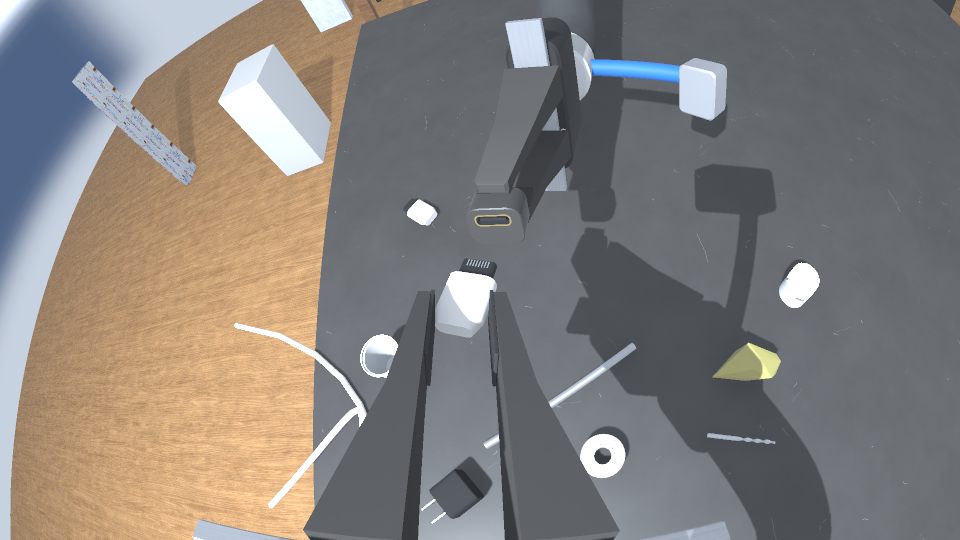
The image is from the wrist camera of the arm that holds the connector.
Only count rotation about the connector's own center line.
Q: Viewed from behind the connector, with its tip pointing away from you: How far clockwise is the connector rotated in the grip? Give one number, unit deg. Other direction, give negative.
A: -11
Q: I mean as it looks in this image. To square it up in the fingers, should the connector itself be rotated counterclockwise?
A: no
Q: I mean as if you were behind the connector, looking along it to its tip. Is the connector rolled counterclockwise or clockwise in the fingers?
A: counterclockwise
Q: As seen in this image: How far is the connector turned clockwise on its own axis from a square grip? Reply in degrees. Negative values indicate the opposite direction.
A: -11
